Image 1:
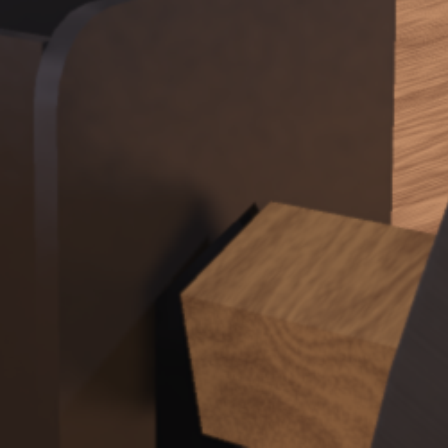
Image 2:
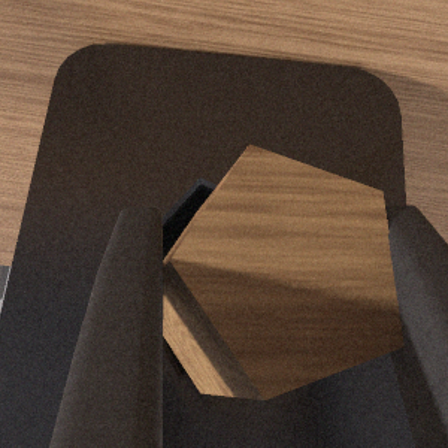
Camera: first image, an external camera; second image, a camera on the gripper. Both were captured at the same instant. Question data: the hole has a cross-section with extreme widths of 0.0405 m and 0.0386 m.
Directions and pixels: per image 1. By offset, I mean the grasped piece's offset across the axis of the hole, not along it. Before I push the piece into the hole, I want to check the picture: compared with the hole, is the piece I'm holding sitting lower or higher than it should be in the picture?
higher
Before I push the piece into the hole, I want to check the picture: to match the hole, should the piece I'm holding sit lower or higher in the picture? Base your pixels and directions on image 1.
lower
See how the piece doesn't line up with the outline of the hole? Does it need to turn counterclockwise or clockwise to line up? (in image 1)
clockwise
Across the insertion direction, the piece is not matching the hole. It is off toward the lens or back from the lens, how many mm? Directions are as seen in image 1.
Toward the lens, 3.2 mm.
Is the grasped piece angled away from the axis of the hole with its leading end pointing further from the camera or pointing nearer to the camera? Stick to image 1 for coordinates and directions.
Further
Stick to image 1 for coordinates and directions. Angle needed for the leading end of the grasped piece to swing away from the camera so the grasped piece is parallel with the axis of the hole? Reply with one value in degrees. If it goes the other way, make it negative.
-10
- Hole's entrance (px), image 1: (227,352)
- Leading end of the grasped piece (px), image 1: (261,326)
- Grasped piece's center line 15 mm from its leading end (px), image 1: (343,346)
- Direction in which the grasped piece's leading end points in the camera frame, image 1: [-0.58, -0.08, 0.81]
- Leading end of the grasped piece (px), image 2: (225,298)
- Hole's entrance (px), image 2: (222,275)
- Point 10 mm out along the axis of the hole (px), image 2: (224,264)
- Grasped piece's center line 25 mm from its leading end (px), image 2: (252,284)
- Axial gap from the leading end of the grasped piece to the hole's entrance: 6.4 mm
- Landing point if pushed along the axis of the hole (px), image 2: (224,304)
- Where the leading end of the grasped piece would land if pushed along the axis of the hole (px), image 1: (224,316)
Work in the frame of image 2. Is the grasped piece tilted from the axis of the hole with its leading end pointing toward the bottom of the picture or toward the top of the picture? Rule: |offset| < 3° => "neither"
Up
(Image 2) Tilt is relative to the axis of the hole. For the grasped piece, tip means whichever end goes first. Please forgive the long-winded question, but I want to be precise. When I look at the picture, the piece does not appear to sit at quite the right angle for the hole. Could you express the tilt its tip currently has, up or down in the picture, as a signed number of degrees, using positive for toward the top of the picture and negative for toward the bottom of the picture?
+5°
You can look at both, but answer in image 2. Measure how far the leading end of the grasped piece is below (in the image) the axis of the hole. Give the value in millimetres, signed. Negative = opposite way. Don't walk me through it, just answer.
+5.9
